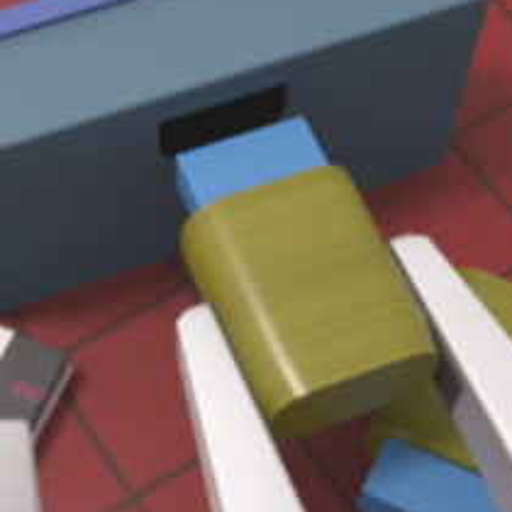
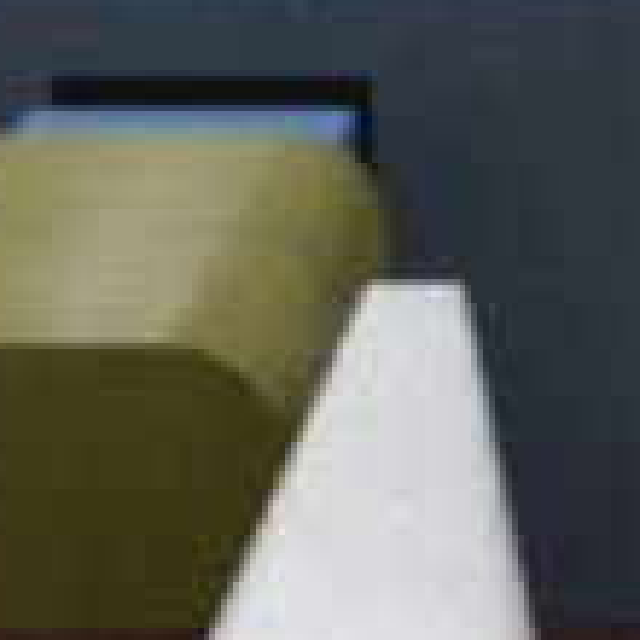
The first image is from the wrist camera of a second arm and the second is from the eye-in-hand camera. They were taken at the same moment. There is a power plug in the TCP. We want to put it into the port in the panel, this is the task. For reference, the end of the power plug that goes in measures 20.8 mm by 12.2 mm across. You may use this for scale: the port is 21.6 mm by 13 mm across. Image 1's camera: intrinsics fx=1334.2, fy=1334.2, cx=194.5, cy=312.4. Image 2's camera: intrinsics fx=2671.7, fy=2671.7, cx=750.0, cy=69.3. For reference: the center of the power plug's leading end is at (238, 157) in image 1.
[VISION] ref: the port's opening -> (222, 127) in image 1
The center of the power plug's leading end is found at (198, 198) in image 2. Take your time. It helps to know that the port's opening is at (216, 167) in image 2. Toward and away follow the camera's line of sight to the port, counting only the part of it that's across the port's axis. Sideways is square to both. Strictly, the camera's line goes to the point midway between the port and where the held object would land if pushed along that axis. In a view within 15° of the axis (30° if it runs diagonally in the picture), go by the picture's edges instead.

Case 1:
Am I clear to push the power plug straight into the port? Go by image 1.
Yes. It's lined up and straight, so slide it straight in.
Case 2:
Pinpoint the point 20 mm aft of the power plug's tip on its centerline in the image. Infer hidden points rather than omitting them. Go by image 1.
(288, 260)
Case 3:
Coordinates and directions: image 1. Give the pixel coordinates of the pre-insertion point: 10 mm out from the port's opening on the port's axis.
(246, 176)
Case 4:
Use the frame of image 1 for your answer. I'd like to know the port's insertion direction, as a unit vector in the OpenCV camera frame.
[-0.37, -0.82, 0.44]
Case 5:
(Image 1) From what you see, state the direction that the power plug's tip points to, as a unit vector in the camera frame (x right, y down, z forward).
[-0.36, -0.82, 0.44]
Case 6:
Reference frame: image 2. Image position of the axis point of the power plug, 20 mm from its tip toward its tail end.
(132, 311)
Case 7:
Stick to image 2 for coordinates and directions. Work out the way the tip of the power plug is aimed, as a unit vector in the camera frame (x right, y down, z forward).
[0.00, -0.28, 0.96]
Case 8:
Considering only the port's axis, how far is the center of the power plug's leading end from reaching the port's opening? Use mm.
6.3 mm
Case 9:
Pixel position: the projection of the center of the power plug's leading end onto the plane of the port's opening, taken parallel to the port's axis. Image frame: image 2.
(216, 167)
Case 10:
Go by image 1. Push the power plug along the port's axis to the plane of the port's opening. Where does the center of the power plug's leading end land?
(222, 127)
